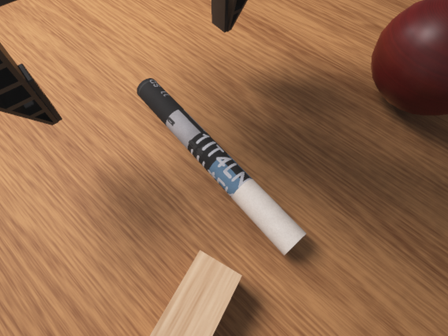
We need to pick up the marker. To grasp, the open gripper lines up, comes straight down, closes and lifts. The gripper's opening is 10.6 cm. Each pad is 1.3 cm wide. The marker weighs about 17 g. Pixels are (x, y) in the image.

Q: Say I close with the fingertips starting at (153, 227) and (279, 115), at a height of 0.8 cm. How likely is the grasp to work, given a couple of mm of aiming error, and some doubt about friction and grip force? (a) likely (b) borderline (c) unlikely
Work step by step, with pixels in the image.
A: Way in: clear.
The fingers overlap it by 0.8 cm from their tips.
Width at the pads: 1.6 cm
Once gripped, the pads press on it about 5° from head-on.
Weight: about 17 g
Center of mass: (209, 154), 1.1 cm horizontally from the middle of where it's gripped
The pads can hold that.
Answer: a
